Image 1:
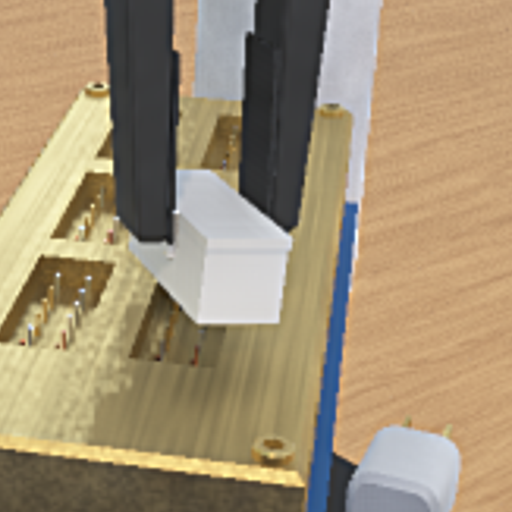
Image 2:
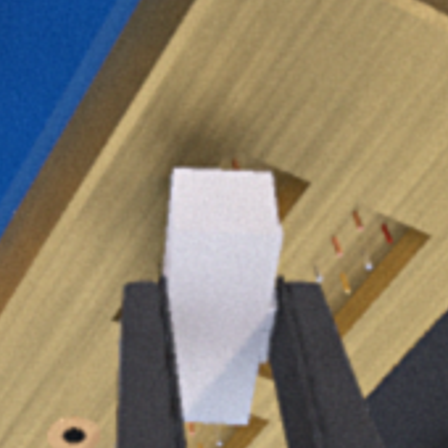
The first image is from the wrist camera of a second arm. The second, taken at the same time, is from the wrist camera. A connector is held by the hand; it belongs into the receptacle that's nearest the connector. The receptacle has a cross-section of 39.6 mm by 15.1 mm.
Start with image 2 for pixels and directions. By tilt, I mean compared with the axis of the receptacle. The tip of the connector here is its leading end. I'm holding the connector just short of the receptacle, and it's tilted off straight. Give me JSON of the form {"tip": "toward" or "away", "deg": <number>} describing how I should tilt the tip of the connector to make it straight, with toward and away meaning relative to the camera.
{"tip": "away", "deg": 3}
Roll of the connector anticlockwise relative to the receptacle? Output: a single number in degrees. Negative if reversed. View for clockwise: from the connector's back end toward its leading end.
26
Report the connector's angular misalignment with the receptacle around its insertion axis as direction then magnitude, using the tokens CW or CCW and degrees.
CCW 26
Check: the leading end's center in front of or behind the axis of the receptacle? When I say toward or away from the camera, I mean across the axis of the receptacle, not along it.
In front
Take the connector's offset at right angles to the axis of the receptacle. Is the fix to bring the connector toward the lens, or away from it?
Away from the lens, 3 mm.
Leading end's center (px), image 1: [199, 285]
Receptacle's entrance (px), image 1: [187, 314]
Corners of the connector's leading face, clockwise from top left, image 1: [128, 250], [201, 249], [278, 324], [197, 326]
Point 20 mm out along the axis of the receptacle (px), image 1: [193, 212]
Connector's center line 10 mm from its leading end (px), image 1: [205, 231]
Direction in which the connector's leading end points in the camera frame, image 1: [-0.08, 0.95, 0.32]
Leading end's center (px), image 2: [209, 266]
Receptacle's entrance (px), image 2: [206, 254]
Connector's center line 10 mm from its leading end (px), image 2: [212, 309]
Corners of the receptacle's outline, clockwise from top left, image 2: [231, 147], [311, 182], [185, 348], [110, 320]
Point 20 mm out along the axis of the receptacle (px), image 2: [222, 334]
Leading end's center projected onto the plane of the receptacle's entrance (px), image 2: [204, 239]
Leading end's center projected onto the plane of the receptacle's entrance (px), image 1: [197, 322]
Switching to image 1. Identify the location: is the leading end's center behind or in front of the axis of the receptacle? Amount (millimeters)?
3 mm in front
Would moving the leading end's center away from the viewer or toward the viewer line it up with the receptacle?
Away
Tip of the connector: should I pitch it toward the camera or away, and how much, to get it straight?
Away, 5°
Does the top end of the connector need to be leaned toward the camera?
Yes
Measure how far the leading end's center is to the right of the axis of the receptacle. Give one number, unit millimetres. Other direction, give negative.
2
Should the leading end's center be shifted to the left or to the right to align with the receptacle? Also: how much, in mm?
2 mm left
